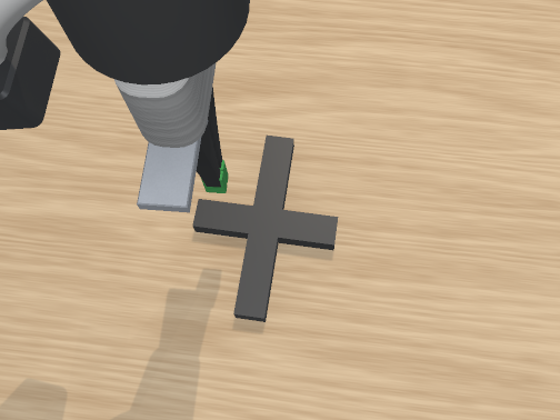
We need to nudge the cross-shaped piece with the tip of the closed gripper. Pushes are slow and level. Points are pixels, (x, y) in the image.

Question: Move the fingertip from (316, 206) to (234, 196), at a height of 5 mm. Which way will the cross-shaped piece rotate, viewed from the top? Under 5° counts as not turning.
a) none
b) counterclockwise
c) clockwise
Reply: b
